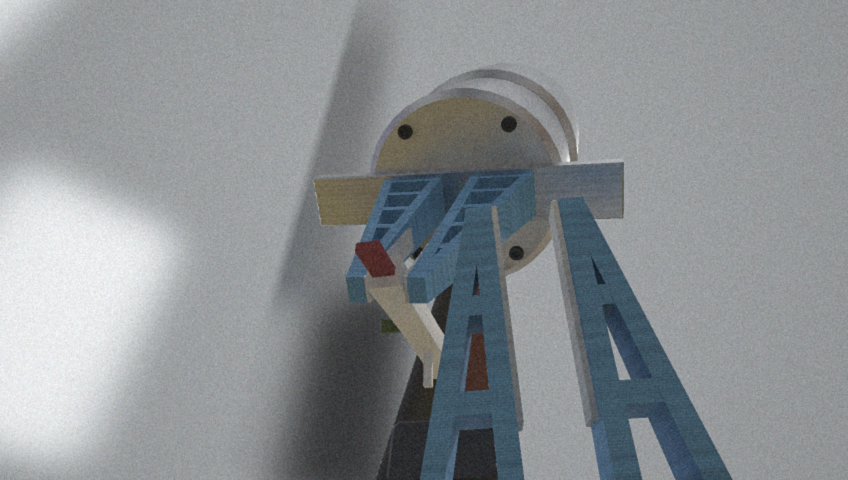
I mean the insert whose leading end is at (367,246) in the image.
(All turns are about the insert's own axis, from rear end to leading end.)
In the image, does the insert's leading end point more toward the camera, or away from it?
Toward
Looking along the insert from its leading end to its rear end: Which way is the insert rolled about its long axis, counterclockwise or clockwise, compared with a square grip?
Counterclockwise
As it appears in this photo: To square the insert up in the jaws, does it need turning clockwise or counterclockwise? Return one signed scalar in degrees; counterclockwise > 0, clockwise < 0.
-6.9
